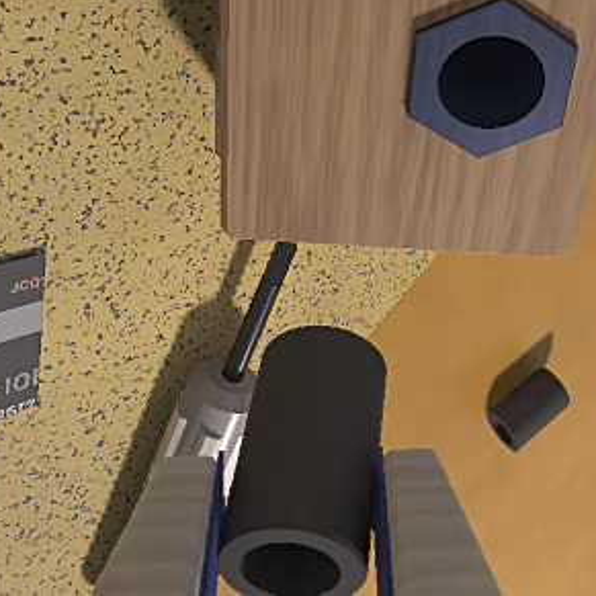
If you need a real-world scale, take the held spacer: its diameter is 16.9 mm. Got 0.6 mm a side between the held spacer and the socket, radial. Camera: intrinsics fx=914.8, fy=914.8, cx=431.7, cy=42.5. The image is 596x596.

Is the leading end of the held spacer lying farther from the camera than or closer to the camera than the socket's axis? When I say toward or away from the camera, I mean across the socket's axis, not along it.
farther
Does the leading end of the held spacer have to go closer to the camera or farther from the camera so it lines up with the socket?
closer
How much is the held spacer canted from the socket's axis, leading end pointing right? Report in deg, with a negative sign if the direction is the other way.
4.7
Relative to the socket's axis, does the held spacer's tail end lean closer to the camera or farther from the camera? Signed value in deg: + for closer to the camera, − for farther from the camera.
-3.2
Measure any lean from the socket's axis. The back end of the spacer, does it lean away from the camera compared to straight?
Yes
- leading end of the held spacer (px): (324, 368)
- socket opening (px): (491, 83)
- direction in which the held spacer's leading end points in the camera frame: [0.04, -0.52, 0.85]
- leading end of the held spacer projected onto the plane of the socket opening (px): (338, 176)
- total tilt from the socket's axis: 5.6°
